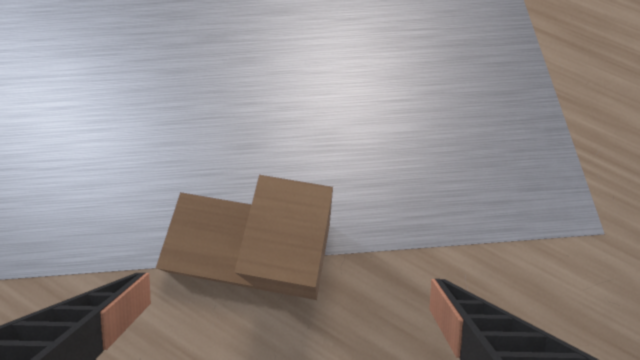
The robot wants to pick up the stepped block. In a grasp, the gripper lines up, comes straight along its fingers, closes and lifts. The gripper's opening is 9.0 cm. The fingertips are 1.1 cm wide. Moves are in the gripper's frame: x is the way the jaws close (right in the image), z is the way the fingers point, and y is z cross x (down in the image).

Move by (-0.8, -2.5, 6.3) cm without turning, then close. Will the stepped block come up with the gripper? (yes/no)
yes
